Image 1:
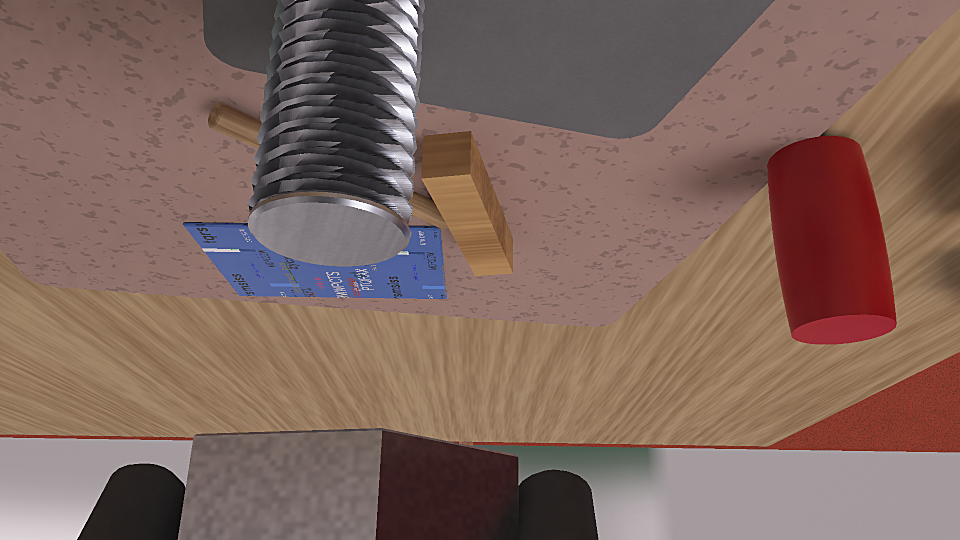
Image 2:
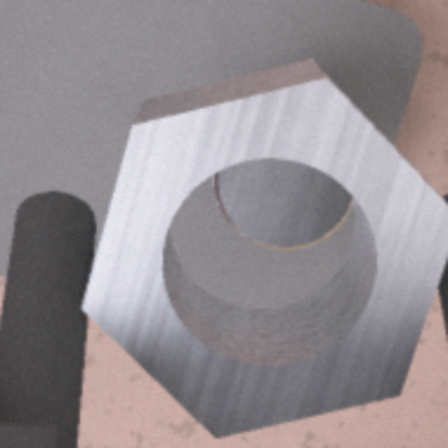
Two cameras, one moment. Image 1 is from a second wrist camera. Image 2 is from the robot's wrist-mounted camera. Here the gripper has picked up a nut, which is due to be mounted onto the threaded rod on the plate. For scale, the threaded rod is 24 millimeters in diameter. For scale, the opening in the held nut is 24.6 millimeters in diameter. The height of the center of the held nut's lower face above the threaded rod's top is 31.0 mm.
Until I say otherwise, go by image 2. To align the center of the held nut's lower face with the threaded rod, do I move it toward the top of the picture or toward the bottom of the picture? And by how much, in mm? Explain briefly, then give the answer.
Leading end at (261,219), threaded rod at (286,181)
Gap along the axis ≈ 31.0 mm
Pushed straight on, it lands at (253,171)
Its miss has a component of 9.4 px toward the top of the picture
Scale that way ≈ 6.16 px/mm
Offset = 9.4 / 6.16 = 1.5 mm
Answer: 1.5 mm down
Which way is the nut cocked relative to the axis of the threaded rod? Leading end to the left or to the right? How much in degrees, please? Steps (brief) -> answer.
Leading end at (261,219)
20 mm back along its center line: (269,262)
If it were straight, that would be at (269,262)
The difference has a component of 0.0 px to the right
At about 8.74 px/mm, that's 0.0 / 8.74 = 0.0 mm
Its rear end leans asin(0.0 / 20) = 0° that way
Answer: 0 degrees
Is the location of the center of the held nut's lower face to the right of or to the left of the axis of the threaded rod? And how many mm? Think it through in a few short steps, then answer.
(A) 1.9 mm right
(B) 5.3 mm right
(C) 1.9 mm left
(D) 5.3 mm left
Leading end at (261,219), threaded rod at (286,181)
Gap along the axis ≈ 31.0 mm
Pushed straight on, it lands at (253,171)
Its miss has a component of 33.2 px to the left
Scale that way ≈ 6.3 px/mm
Offset = 33.2 / 6.3 = 5.3 mm
Answer: D
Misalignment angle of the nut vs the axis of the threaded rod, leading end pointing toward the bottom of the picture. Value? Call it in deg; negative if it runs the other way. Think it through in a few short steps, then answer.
Leading end at (261,219)
20 mm back along its center line: (269,262)
If it were straight, that would be at (269,262)
The difference has a component of 0.0 px toward the top of the picture
At about 8.44 px/mm, that's 0.0 / 8.44 = 0.0 mm
Its rear end leans asin(0.0 / 20) = 0° that way
Answer: 0
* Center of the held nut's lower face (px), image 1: (351,458)
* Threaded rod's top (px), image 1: (329,237)
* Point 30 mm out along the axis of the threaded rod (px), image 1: (309,447)
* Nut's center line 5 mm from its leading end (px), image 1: (348,498)
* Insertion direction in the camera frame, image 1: [0.01, -0.92, 0.38]
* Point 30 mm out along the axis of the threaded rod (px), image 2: (301,229)
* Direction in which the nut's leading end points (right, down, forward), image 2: [0.00, -0.18, 0.98]
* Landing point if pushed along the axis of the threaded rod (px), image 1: (367,242)
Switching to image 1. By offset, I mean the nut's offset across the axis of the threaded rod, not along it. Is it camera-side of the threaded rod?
No.
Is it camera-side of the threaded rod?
No.
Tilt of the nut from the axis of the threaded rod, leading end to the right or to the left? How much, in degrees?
0 degrees
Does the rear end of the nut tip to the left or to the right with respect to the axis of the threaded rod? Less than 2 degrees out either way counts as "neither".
neither
